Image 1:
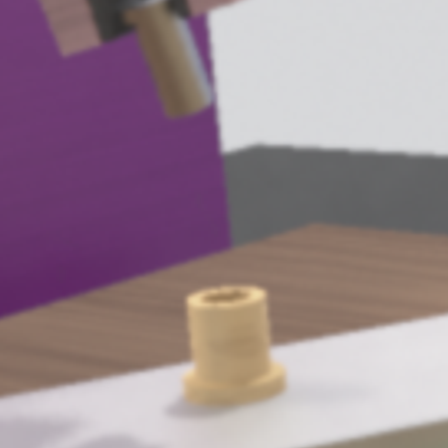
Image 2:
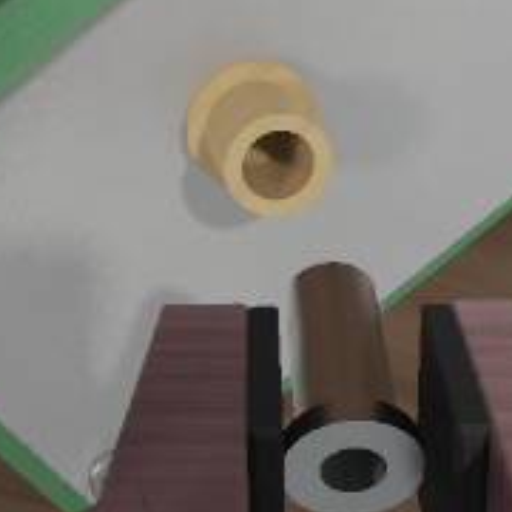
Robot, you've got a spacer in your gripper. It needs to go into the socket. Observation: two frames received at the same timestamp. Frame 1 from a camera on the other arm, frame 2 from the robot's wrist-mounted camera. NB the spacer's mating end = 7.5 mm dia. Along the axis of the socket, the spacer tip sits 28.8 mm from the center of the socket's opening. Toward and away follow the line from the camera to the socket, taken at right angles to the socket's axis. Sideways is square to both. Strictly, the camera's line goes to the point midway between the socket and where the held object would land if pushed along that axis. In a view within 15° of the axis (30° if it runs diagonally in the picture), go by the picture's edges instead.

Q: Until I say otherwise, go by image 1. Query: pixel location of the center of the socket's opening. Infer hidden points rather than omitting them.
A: [225, 297]
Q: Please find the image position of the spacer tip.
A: [189, 105]
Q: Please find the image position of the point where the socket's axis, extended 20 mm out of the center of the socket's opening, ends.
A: [212, 164]
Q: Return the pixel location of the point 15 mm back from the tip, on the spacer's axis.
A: [153, 11]
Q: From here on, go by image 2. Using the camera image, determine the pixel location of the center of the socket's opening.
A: [278, 165]
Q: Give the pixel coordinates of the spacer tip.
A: [330, 296]
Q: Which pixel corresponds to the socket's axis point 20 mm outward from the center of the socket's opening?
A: [330, 247]
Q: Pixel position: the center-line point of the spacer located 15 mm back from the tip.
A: [349, 442]
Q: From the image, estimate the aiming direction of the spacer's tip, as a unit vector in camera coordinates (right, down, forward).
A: [-0.03, -0.54, 0.84]
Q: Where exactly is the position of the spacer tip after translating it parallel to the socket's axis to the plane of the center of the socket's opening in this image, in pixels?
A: [255, 168]
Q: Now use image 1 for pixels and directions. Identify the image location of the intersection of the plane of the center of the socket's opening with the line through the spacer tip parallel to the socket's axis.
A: [210, 297]
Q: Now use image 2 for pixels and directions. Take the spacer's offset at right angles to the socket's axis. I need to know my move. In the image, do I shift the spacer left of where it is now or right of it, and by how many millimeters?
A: Right of it, 2.2 mm
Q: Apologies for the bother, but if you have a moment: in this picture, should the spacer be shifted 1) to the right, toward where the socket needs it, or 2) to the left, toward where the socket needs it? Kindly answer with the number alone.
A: 1
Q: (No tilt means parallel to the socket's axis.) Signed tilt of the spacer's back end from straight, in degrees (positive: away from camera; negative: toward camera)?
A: +8.2°
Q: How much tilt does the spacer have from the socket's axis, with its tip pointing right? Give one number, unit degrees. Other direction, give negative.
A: 15.9
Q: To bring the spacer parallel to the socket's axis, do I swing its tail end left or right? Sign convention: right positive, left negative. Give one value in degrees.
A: 15.9
